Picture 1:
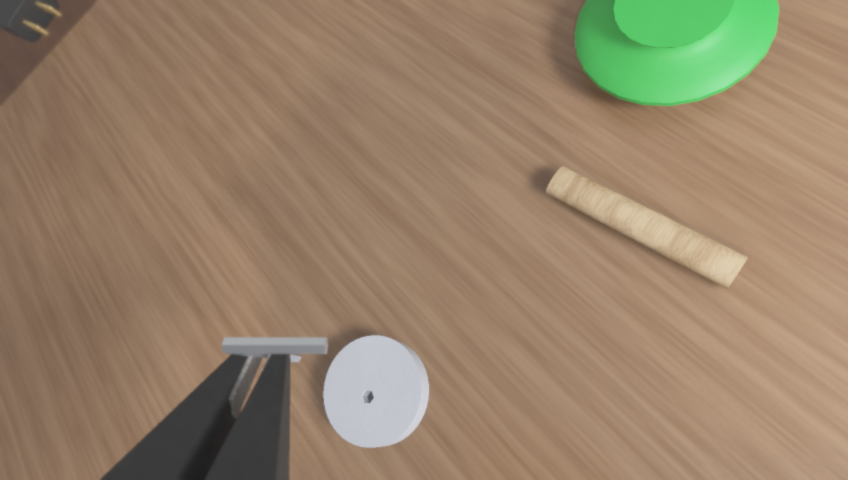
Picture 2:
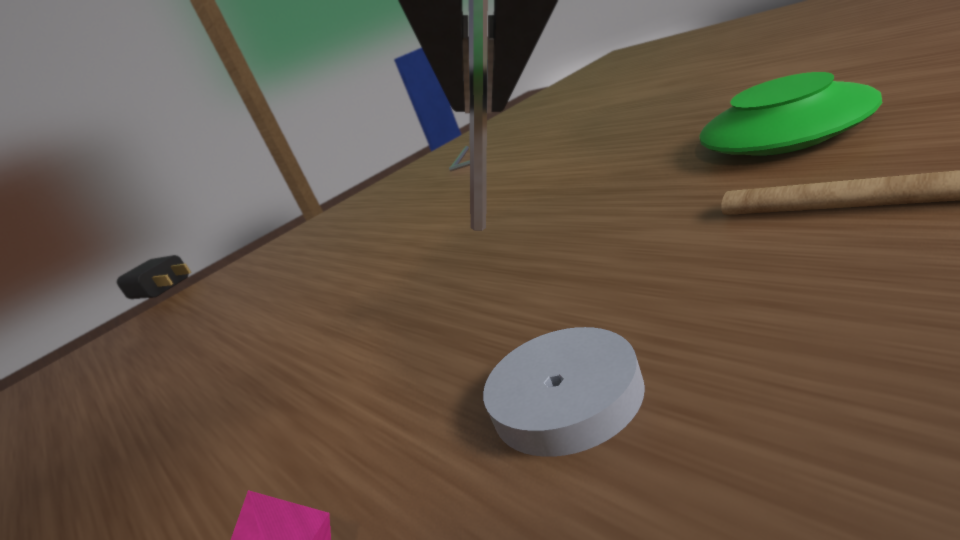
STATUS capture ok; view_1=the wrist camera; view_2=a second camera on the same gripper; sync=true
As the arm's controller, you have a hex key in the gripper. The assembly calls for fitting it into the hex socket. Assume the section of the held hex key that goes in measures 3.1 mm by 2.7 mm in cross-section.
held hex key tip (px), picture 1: (295, 356)
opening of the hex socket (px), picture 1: (367, 396)
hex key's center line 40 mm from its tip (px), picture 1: (244, 347)
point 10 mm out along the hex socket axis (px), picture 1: (352, 395)
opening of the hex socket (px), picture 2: (553, 380)
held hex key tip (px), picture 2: (478, 228)
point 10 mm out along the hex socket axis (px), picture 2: (538, 341)
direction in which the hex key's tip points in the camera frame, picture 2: [0.00, 0.88, 0.48]
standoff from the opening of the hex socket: 33.7 mm
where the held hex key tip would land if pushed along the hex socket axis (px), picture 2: (531, 363)
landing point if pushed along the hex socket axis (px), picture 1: (356, 368)
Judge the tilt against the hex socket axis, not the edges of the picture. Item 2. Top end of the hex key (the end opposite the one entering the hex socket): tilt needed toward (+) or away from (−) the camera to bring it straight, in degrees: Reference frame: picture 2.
-7°
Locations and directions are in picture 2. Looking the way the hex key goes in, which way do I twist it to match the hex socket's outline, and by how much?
Clockwise, 8°
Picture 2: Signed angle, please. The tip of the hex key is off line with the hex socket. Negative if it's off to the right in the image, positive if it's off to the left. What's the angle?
20°
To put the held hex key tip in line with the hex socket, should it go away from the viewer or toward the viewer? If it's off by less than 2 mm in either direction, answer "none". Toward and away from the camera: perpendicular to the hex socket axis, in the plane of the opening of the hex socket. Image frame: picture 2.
toward
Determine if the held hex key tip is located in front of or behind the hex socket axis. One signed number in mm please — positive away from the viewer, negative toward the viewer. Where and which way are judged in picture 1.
5.2
